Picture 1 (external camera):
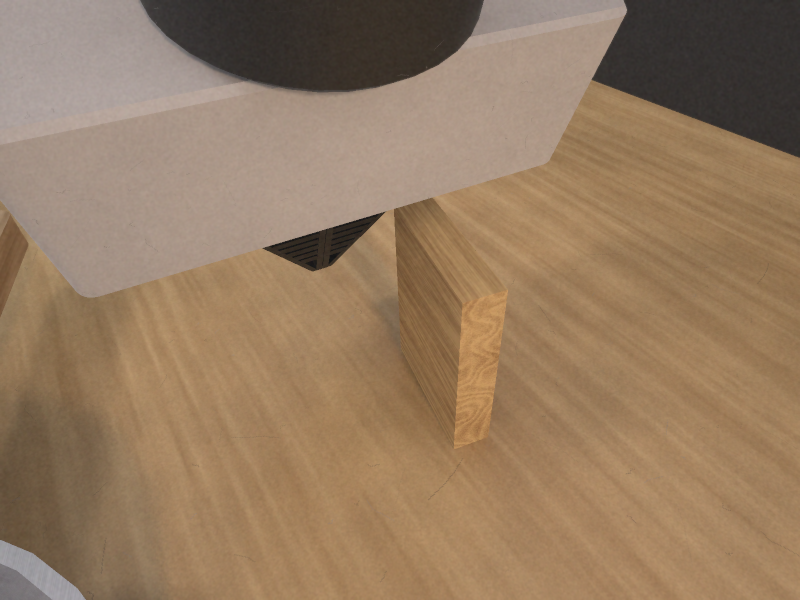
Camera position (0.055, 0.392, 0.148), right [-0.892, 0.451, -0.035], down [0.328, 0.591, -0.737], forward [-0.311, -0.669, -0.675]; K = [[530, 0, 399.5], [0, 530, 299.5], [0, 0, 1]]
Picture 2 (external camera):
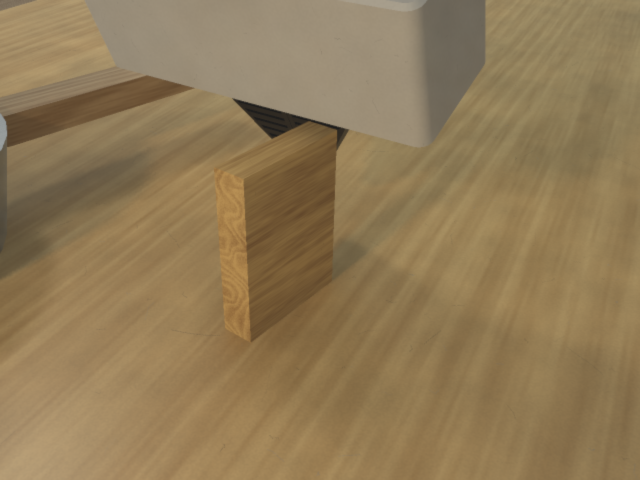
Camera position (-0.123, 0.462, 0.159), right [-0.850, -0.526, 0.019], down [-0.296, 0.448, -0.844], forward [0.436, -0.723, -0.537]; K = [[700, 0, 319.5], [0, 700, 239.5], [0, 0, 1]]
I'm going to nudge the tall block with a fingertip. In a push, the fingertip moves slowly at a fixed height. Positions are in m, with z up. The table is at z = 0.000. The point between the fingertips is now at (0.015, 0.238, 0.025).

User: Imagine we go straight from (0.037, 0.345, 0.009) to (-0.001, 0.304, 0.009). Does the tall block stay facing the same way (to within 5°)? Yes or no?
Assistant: No
